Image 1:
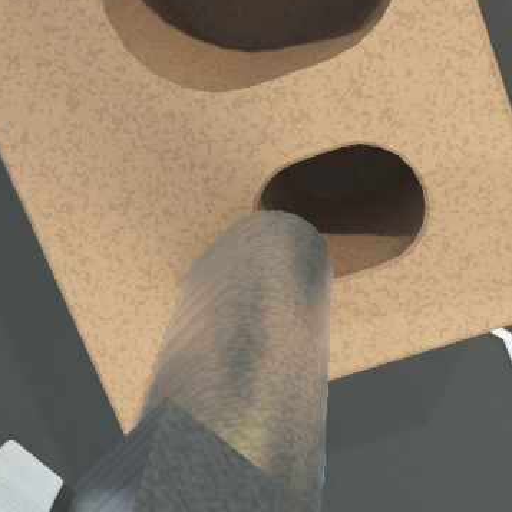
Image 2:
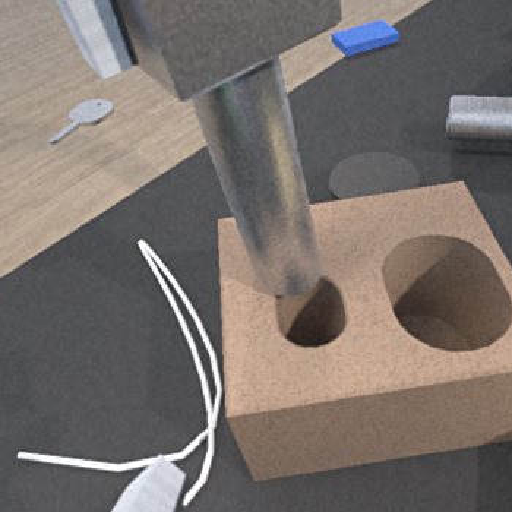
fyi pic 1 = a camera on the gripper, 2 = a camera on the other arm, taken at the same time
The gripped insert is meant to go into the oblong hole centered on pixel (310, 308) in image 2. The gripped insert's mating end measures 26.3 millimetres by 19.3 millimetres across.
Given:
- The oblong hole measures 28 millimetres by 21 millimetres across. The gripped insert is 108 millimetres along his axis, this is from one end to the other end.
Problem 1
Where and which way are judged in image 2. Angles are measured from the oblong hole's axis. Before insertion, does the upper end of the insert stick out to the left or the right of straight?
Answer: left
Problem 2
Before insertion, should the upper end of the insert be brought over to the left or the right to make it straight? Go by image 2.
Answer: right
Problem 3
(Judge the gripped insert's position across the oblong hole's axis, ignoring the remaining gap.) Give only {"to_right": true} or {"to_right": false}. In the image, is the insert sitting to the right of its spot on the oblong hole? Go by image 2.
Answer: {"to_right": false}
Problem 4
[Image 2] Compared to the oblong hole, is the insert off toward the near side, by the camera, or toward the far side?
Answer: Toward the far side, 15.6 mm.
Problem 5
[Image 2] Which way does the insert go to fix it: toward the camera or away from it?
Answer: Toward the camera, 15.6 mm.
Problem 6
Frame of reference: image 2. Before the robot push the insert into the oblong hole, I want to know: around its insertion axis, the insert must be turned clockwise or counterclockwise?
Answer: Clockwise
